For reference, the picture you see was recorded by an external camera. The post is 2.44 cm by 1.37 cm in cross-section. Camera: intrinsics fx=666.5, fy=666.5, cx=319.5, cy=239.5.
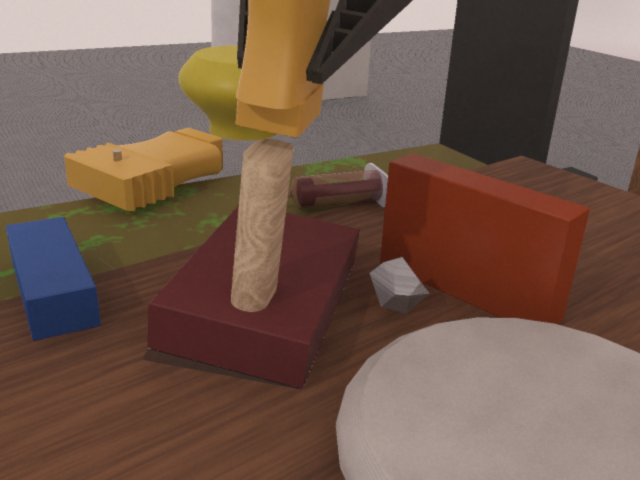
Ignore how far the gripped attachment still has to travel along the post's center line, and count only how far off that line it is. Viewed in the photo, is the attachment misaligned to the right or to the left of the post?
Right
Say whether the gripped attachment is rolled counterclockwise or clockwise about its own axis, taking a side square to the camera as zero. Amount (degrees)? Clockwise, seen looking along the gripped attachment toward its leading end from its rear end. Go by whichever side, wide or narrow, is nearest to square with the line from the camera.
15° clockwise
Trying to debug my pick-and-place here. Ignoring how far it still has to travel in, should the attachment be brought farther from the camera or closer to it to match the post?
Closer
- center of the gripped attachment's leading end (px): (279, 119)
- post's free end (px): (269, 150)
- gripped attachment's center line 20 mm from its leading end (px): (286, 60)
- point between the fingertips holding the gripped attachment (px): (279, 70)
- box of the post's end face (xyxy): [243, 138, 293, 163]
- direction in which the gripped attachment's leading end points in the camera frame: [-0.13, 0.88, 0.46]
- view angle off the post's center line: 70°
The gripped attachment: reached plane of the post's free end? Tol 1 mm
no
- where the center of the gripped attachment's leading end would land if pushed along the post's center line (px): (277, 141)
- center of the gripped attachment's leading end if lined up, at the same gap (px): (271, 127)
